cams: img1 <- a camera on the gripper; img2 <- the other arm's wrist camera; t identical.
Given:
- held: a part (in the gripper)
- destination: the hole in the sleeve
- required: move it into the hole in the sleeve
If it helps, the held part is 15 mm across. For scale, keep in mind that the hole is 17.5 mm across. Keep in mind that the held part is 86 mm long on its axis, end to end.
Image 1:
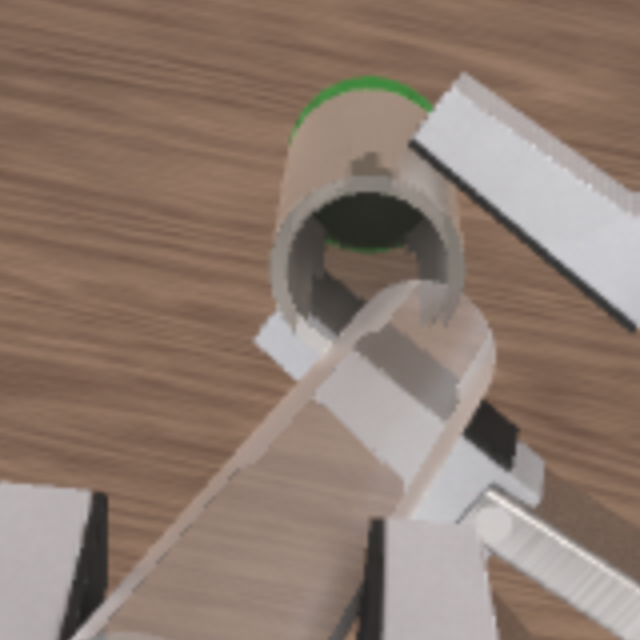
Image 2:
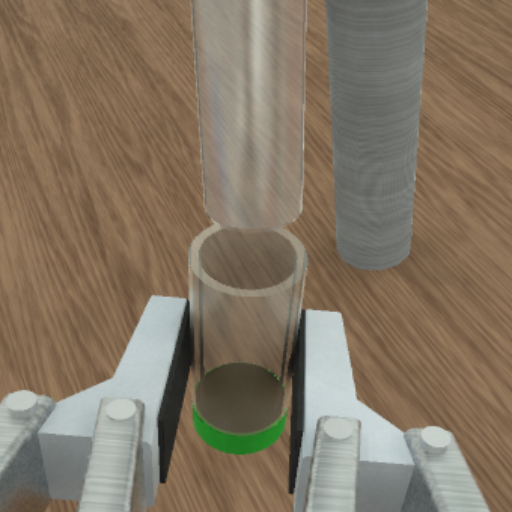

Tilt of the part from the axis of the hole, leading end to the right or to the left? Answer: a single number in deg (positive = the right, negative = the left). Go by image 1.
13
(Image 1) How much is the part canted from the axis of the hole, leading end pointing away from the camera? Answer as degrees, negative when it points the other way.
4
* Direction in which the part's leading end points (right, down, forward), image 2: [0.00, 0.81, 0.58]
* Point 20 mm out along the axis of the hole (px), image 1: (366, 336)
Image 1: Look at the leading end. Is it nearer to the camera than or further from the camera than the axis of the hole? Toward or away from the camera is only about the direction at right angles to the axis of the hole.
Further
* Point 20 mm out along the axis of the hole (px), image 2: (253, 155)
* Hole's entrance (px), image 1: (367, 272)
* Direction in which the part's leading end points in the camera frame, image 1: [0.22, -0.42, 0.88]
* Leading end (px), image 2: (253, 213)
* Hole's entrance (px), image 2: (248, 255)
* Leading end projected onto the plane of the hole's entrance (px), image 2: (249, 282)
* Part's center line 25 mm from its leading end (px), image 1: (368, 428)
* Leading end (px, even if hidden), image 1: (424, 350)
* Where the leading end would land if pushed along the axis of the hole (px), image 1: (421, 304)
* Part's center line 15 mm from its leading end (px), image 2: (251, 114)
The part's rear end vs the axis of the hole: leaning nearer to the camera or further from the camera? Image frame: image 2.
Further
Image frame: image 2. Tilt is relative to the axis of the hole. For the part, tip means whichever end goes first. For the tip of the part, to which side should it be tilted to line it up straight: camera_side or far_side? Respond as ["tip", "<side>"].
["tip", "far_side"]
